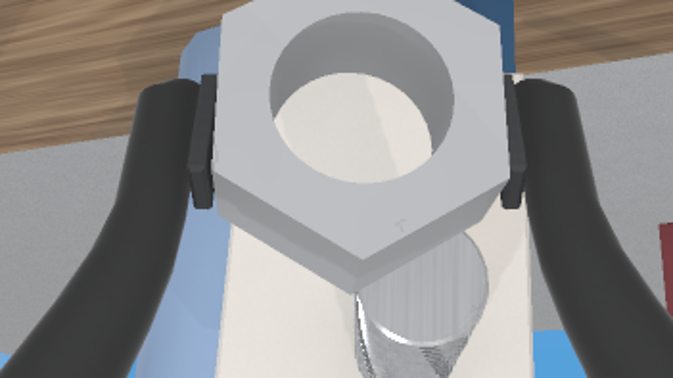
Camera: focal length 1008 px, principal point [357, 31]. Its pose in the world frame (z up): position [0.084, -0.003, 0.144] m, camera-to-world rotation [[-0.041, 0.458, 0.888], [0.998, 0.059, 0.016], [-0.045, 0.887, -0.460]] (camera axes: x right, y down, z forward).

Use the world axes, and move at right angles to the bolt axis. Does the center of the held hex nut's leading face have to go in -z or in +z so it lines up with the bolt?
+z
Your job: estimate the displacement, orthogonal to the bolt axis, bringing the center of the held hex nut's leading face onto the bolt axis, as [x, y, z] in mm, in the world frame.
[-0.4, 10.7, 9.5]
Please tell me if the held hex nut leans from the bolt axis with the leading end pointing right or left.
left
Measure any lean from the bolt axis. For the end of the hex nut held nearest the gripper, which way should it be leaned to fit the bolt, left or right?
left
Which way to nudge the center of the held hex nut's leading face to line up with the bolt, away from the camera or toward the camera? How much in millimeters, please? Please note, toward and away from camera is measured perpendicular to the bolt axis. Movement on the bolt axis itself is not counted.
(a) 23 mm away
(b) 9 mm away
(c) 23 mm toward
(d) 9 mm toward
d
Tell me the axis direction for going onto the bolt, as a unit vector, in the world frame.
[1.00, 0.04, 0.00]
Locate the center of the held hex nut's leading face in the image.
[350, 147]
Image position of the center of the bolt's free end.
[422, 277]
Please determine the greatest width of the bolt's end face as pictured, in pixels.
127 px
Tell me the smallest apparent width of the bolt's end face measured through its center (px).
122 px
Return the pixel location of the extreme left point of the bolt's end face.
[360, 271]
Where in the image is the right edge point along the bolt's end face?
[484, 284]
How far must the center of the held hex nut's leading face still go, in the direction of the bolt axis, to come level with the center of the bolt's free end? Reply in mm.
Can't tell exactly when looking along the axis: roughly 15 to 31 mm. A side view would help.
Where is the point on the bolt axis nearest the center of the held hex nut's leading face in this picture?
[434, 224]
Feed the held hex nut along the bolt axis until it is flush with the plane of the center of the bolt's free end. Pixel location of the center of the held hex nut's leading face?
[351, 211]
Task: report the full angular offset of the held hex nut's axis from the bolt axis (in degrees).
5 degrees
